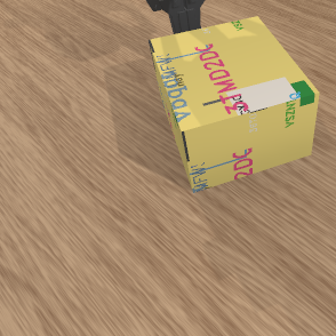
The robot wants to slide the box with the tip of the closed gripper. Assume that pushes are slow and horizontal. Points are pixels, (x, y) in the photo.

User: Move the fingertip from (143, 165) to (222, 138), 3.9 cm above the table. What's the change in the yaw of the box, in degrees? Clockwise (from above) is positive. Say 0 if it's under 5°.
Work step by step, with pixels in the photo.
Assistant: In the photo, it goes mostly right.
The center of mass is at (228, 96). Projected to the push's height, it's at (227, 84).
The push's line passes below the center of mass.
Pushing right, below the center of mass, turns it counterclockwise.
Answer: -21
